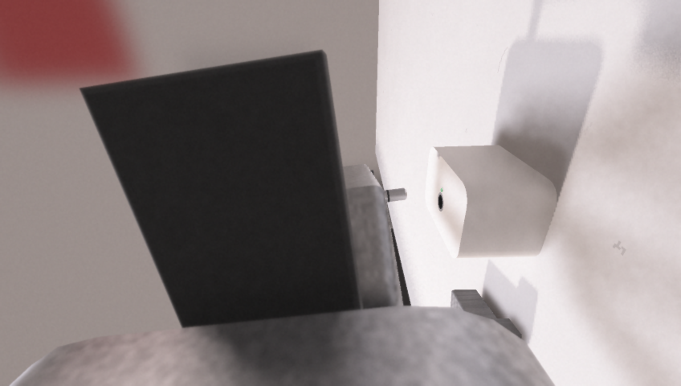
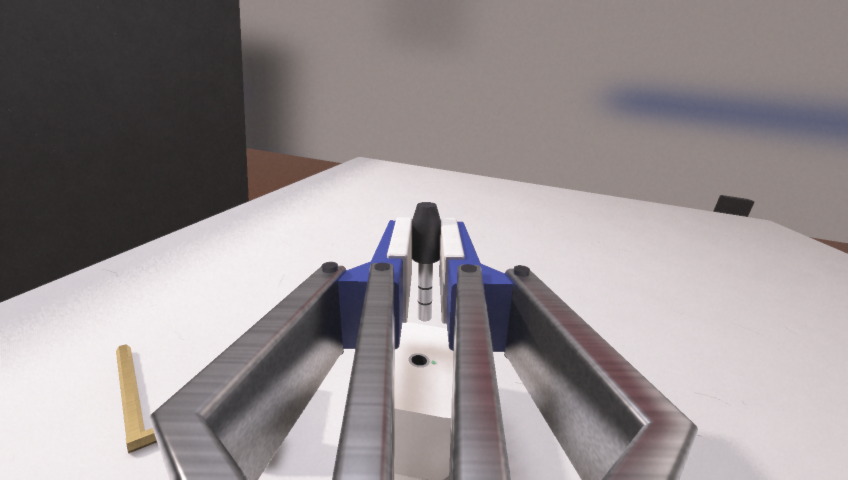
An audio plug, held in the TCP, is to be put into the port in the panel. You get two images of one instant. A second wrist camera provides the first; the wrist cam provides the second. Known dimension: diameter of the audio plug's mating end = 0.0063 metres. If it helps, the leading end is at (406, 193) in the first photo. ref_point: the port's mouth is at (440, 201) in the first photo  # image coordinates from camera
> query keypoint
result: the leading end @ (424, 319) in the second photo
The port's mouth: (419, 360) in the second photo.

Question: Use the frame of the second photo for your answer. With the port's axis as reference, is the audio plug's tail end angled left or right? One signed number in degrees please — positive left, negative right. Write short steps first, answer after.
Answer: Leading end at (424, 319)
50 mm back along its center line: (426, 212)
If it were straight, that would be at (439, 213)
The difference has a component of 13.3 px left
At about 2.5 px/mm, that's 13.3 / 2.5 = 5.3 mm
Its tail end leans asin(5.3 / 50) = 6° that way, so its leading end points right
So: 6

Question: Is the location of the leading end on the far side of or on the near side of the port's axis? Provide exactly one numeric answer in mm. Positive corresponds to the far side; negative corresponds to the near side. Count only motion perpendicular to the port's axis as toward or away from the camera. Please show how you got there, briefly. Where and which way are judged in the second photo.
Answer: The second photo: leading end at (424, 319), port at (419, 360)
The first photo: leading end at (406, 193), port at (440, 201)
Let g be the gap along the axis, d the offset away from the second photo's camera, and s the offset to the right in the second photo
s ≈ -0.2 mm
In the second photo it looks 17.7 mm out along the axis: 0.78 g + 0.63 d = 17.7
In the first photo it looks 16.4 mm out along the axis: 0.96 g + 0.26 d - 0.13 s = 16.4
Solving: g = 14.2 mm, d = 10.5 mm
So: 10.5

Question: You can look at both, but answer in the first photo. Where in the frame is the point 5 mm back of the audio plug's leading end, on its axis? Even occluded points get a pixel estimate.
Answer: (396, 194)

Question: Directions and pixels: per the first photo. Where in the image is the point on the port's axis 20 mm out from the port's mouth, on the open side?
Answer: (398, 202)

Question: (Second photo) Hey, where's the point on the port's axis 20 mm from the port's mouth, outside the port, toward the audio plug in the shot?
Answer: (424, 321)

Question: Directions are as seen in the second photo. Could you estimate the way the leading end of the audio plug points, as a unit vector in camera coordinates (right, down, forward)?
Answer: [-0.02, 0.93, 0.36]

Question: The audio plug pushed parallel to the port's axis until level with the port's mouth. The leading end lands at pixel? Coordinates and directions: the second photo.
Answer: (420, 345)

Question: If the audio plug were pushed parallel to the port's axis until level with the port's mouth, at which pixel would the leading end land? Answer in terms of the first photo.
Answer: (434, 192)

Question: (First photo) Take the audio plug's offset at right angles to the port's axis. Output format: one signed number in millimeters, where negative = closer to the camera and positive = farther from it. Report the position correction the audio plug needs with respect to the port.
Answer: -9.5

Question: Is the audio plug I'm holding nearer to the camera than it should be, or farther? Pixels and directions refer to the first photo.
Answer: It's farther than it should be.
